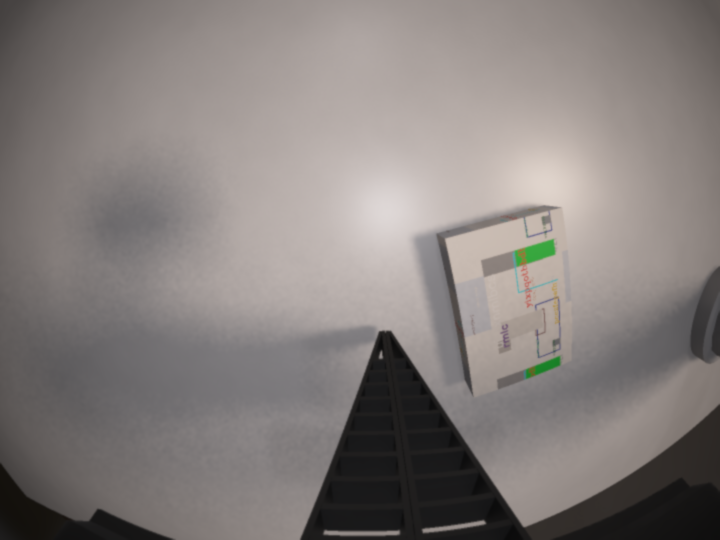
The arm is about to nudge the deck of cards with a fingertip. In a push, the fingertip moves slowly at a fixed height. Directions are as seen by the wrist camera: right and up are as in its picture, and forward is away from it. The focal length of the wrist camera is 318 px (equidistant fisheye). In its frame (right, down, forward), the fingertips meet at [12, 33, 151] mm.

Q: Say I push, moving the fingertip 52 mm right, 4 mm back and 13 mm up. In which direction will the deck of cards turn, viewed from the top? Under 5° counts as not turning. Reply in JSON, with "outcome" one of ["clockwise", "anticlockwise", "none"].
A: {"outcome": "none"}

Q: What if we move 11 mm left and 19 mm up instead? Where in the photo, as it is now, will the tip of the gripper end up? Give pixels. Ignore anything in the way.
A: [361, 299]

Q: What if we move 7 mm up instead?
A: [385, 324]

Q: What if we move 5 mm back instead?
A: [385, 340]

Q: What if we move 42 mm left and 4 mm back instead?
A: [297, 339]
